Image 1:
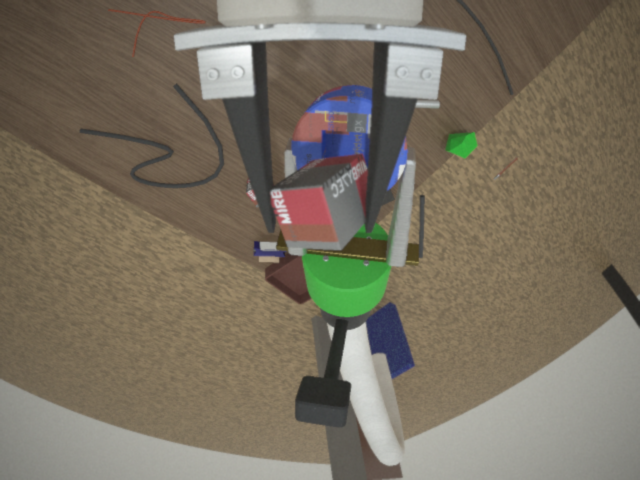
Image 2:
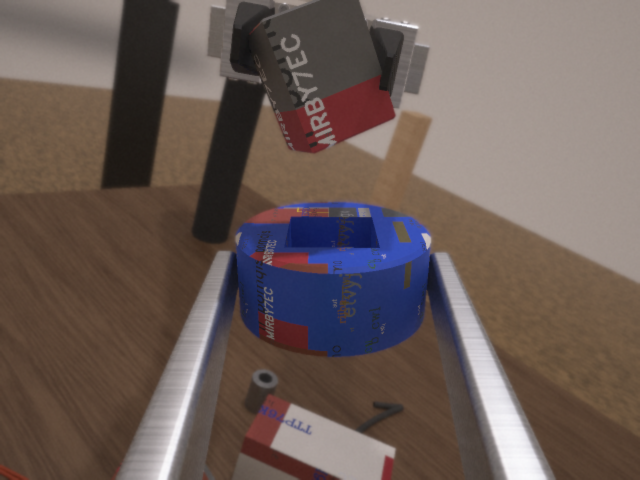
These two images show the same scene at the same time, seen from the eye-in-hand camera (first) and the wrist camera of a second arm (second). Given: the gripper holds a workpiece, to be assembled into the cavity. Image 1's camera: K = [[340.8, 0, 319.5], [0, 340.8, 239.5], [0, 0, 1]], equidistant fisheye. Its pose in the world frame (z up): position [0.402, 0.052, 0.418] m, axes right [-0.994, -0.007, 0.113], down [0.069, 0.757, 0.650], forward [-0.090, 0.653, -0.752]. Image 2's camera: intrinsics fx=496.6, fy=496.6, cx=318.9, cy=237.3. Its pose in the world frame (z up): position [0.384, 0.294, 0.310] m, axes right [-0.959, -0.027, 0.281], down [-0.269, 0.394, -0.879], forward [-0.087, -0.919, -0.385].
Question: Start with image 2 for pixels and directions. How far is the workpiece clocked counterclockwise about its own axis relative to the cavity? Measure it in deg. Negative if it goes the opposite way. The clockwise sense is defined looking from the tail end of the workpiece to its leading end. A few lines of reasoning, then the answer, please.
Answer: Across its leading end, its midline runs from (302, 152) to (375, 119)
Matched to the cavity, that would run from (300, 150) to (379, 120)
So it's rolled about 20° counterclockwise
Answer: 20
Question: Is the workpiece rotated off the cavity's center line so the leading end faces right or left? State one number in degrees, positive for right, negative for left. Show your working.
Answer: Leading end at (339, 135)
30 mm back along its center line: (304, 39)
If it were straight, that would be at (341, 32)
The difference has a component of 36.3 px left
At about 3.39 px/mm, that's 36.3 / 3.39 = 10.7 mm
Its tail end leans asin(10.7 / 30) = 21° that way, so its leading end points right
Answer: 21
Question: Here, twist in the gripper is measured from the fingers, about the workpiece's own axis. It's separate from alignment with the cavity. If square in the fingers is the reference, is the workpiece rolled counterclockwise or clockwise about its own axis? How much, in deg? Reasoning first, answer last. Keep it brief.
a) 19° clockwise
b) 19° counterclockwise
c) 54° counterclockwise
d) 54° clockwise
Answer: Across its leading end, its midline runs from (302, 152) to (375, 119)
Square in the fingers, that would run from (300, 150) to (379, 120)
So it's rolled about 19° counterclockwise
Answer: b
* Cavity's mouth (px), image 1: (347, 156)
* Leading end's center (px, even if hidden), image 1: (345, 183)
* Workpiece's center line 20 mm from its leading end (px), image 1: (324, 201)
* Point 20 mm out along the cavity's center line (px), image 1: (343, 172)
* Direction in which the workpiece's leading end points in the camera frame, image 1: [0.51, -0.51, 0.69]
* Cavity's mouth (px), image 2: (331, 230)
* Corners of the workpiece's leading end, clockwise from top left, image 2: (291, 150), (360, 120), (393, 119), (314, 153)
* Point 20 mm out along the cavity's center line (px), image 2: (332, 172)
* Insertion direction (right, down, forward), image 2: [0.00, 0.93, 0.36]
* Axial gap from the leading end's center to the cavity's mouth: 31.9 mm
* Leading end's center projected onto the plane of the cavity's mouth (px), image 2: (338, 230)
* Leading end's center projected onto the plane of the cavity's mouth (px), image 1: (351, 156)
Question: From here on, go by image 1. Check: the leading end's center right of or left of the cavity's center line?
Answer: Right
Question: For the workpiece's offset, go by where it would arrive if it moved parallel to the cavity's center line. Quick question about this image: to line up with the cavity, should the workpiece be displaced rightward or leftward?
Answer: It should be displaced leftward.
